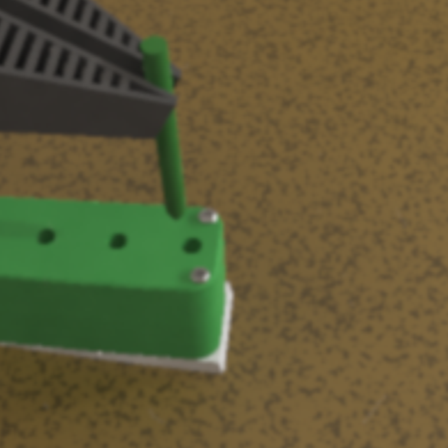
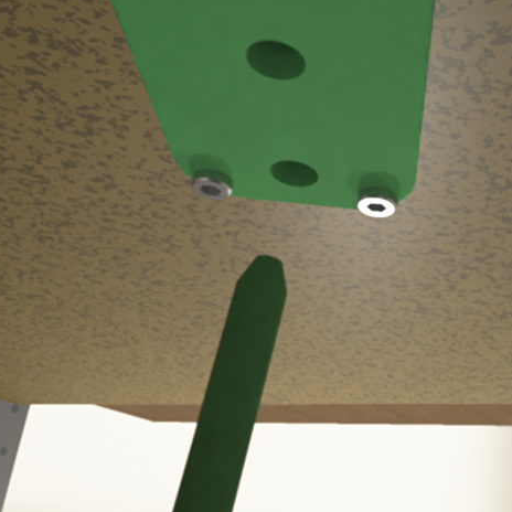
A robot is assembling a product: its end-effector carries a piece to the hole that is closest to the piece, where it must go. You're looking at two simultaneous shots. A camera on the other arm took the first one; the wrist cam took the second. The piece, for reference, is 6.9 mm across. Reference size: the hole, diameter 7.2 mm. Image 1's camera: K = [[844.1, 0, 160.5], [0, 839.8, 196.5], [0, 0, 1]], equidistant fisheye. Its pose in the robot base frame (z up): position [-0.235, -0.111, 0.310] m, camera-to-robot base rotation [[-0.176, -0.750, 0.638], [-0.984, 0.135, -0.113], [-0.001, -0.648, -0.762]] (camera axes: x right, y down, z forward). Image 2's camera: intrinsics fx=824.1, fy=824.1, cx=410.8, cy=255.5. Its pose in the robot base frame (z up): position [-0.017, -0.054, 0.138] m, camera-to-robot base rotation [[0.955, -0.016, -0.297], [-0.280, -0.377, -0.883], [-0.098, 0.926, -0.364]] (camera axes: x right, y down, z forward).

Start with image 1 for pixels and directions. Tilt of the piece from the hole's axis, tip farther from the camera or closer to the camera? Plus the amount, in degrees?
Farther, 4°
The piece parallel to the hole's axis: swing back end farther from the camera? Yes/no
Yes
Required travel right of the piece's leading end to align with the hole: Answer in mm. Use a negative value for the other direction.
4
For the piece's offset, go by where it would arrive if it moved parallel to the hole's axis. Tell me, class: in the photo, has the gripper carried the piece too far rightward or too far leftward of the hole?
It has carried it too far leftward.
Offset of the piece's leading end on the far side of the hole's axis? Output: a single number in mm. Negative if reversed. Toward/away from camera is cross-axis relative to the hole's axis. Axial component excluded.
0
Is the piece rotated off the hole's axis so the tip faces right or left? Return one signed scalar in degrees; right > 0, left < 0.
1
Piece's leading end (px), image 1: (176,215)
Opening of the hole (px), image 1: (191,245)
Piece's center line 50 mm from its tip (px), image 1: (162,109)
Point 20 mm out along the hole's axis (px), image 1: (188,207)
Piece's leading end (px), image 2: (269,261)
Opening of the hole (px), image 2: (294,174)
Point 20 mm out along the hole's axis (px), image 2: (271,298)
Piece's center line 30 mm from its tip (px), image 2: (209,486)
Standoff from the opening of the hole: 16 mm
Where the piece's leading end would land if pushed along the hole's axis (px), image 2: (288,159)
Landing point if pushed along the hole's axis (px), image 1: (180,246)
